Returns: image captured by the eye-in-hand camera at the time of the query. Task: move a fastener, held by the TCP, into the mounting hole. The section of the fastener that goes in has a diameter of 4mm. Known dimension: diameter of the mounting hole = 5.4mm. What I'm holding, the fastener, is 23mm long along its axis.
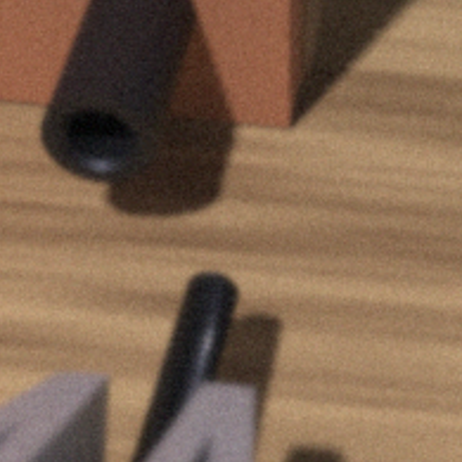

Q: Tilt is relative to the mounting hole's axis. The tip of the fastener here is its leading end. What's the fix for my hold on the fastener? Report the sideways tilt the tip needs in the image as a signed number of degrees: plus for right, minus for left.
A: -2°
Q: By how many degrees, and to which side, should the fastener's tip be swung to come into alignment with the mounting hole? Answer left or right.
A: 2 degrees, left
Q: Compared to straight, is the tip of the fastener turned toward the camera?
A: No
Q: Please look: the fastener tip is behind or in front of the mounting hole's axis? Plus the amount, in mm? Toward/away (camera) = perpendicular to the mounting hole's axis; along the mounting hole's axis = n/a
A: Behind, 1 mm
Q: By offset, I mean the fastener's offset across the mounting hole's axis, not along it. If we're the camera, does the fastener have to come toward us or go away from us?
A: toward us
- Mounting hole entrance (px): (97, 140)
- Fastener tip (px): (213, 289)
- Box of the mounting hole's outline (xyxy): [63, 114, 132, 166]
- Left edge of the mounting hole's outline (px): (63, 131)
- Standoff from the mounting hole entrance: 10 mm
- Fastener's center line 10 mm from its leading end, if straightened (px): (184, 407)
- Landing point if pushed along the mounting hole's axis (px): (238, 189)
